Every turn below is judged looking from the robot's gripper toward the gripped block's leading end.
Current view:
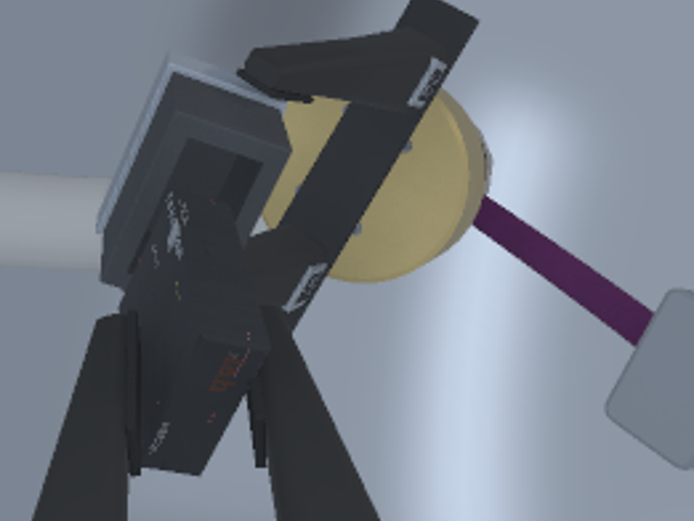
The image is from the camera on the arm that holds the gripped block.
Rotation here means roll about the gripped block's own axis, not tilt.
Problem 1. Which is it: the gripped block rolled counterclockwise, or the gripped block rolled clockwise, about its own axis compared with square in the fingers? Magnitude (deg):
25 degrees clockwise
